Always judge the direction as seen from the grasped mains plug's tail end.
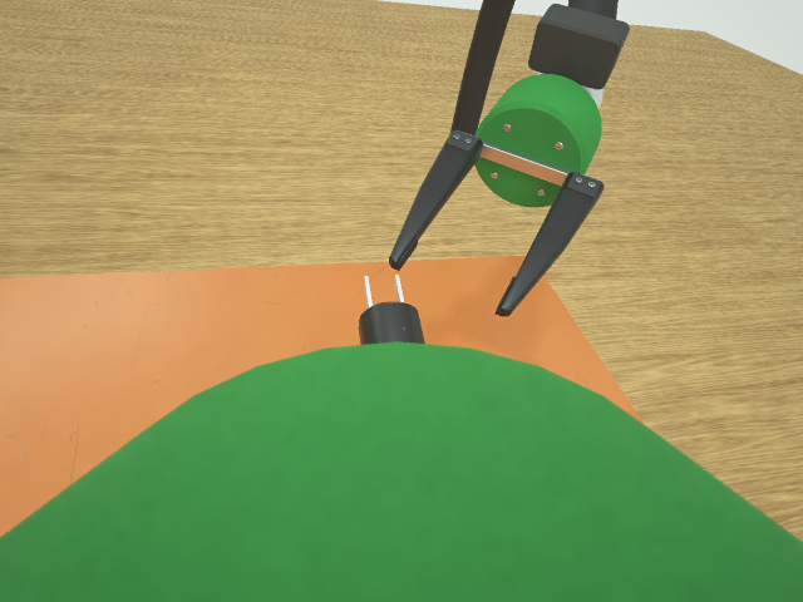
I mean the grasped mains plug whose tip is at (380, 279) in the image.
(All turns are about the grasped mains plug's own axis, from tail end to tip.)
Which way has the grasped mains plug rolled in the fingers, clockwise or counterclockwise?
clockwise
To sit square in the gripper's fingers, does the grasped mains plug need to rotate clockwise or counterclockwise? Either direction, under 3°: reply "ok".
counterclockwise
